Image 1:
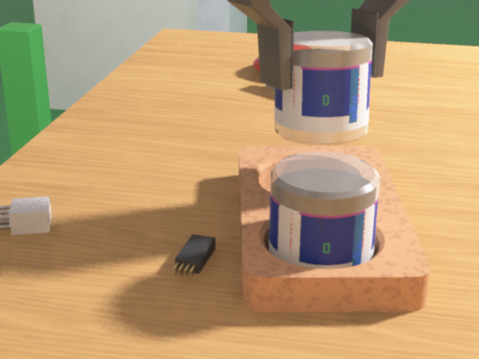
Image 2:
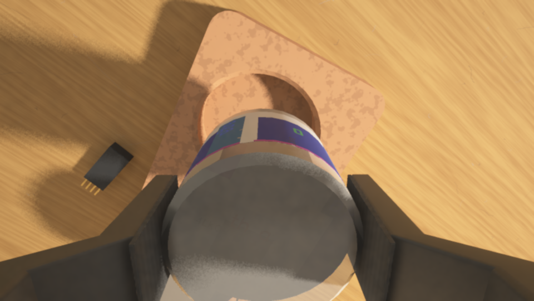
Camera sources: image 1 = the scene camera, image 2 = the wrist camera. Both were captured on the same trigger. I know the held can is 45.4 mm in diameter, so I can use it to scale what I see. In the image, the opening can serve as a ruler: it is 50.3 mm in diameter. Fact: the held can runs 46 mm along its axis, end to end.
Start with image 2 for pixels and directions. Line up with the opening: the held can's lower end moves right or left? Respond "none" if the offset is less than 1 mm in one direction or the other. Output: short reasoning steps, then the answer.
Leading end at (262, 170), opening at (256, 134)
Gap along the axis ≈ 24.1 mm
Pushed straight in, it lands at (264, 143)
Its miss has a component of 9.3 px right
Scale that way ≈ 2.37 px/mm
Offset = 9.3 / 2.37 = 3.9 mm
Final answer: left
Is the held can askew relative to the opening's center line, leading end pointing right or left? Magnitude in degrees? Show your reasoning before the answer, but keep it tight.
Leading end at (262, 170)
30 mm back along its center line: (262, 214)
If it were straight, that would be at (259, 222)
The difference has a component of 2.7 px right
At about 3.71 px/mm, that's 2.7 / 3.71 = 0.7 mm
Its back end leans asin(0.7 / 30) = 1° that way, so its leading end points left
Final answer: left, 1°
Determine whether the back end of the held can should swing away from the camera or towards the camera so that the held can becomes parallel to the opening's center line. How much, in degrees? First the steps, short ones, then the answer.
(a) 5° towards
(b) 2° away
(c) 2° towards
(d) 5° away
If it were straight, the held can would be seen about 28° from end-on
It's seen about 23° from end-on
Its back end leans 28 - 23 = 5° towards the camera, so its leading end points away from the camera
Final answer: d
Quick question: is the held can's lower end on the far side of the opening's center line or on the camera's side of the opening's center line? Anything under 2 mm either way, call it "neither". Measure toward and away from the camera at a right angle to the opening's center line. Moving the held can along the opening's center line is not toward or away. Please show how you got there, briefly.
Image 2: leading end at (262, 170), opening at (256, 134)
Image 1: leading end at (320, 132), opening at (308, 175)
Let g be the gap along the axis, d the offset away from image 2's camera, and s the offset to the right in image 2
s ≈ 3.9 mm
In image 2 it looks 12.1 mm out along the axis: 0.37 g + 0.93 d - 0.04 s = 12.1
In image 1 it looks 21.3 mm out along the axis: 0.91 g - 0.37 d + 0.19 s = 21.3
Solving: g = 24.1 mm, d = 3.6 mm
Final answer: far side
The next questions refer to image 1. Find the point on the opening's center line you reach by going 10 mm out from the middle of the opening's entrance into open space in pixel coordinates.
(308, 157)
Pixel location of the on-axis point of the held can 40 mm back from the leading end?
(323, 51)
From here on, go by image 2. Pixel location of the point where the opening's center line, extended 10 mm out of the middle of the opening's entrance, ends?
(254, 144)
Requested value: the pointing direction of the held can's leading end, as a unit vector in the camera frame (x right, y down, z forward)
[-0.01, -0.33, 0.94]
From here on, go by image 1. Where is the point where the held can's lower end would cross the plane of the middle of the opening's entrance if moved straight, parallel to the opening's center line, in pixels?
(318, 177)
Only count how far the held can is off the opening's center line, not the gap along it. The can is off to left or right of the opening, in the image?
Right
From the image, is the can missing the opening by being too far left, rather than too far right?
No
